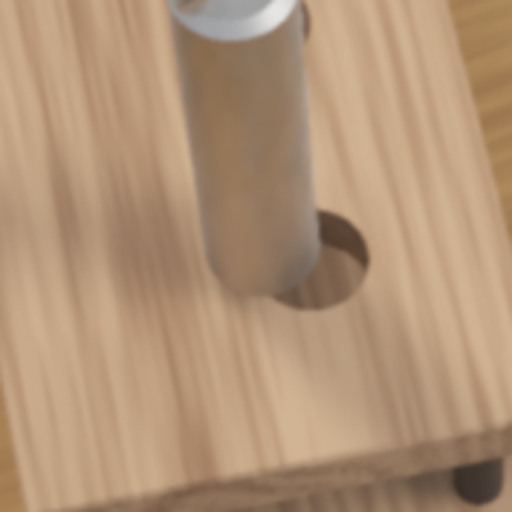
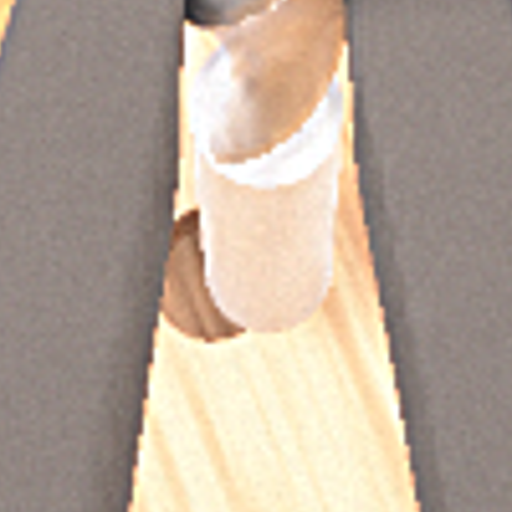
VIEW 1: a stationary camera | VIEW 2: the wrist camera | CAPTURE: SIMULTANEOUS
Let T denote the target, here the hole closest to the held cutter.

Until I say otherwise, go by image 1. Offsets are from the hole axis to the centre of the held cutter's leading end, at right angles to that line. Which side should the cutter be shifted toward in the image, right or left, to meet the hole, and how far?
Right, 4 mm

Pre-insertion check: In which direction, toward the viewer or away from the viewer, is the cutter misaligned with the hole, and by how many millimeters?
Away from the viewer, 1 mm
